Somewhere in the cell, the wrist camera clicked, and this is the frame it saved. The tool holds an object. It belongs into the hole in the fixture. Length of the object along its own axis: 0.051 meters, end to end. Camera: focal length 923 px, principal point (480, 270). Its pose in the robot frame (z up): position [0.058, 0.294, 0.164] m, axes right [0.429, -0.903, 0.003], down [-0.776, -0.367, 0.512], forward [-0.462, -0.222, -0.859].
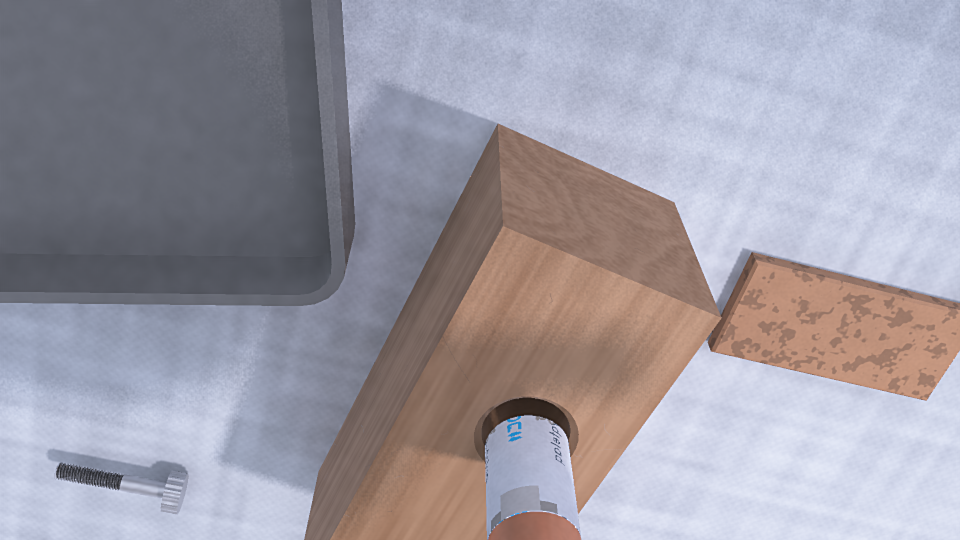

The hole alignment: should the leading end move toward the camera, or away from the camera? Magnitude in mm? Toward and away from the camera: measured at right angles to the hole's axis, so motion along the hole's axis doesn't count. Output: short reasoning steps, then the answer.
Leading end at (526, 446), hole at (526, 437)
Gap along the axis ≈ 2.2 mm
Pushed straight in, it lands at (526, 438)
Its miss has a component of 0.3 px away from the camera
Scale that way ≈ 4.41 px/mm
Offset = 0.3 / 4.41 = 0.1 mm
So: toward, 0.1 mm
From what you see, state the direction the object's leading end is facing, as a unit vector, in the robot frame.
[0.00, 0.01, -1.00]
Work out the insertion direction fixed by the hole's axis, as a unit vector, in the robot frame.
[0.00, 0.00, -1.00]
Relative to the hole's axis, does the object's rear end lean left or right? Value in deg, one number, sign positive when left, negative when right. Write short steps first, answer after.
Leading end at (526, 446)
10 mm back along its center line: (529, 488)
If it were straight, that would be at (529, 488)
The difference has a component of 0.4 px right
At about 6.18 px/mm, that's 0.4 / 6.18 = 0.1 mm
Its rear end leans asin(0.1 / 10) = 1° that way, so its leading end points left
So: -1
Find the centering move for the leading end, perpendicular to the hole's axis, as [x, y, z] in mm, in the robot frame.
[0.1, 0.0, 0.0]
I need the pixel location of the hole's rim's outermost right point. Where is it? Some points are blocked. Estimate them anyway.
(571, 435)
